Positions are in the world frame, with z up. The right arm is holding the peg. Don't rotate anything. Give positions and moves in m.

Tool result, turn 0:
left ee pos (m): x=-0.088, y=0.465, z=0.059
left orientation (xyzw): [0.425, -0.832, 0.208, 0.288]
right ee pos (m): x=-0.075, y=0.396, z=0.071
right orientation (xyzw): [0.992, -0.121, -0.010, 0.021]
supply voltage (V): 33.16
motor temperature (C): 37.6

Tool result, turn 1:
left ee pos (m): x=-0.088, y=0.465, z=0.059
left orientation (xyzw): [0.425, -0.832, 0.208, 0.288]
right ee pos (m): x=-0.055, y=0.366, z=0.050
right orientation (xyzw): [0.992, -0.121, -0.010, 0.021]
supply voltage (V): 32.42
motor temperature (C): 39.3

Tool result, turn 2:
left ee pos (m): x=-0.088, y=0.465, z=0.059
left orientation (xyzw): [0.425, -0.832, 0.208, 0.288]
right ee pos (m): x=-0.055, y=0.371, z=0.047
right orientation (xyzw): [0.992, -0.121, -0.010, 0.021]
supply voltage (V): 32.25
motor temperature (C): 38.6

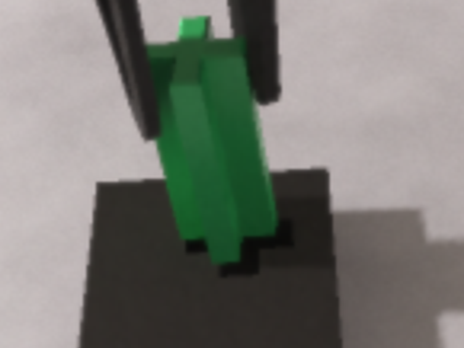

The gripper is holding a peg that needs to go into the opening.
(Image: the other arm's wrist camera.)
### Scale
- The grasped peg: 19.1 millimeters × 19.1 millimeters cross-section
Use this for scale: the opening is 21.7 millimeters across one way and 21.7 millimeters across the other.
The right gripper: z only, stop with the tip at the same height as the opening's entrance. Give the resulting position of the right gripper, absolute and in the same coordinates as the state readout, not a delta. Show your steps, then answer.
Now at x=-0.055, y=0.371, z=0.047
Move by x=0.000, y=0.000, z=-0.001
x: -0.055 + 0.000 = -0.055
y: 0.371 + 0.000 = 0.371
z: 0.047 - 0.001 = 0.046
Answer: x=-0.055, y=0.371, z=0.046
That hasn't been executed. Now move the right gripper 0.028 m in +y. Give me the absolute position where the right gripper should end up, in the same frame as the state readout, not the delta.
x=-0.055, y=0.399, z=0.047
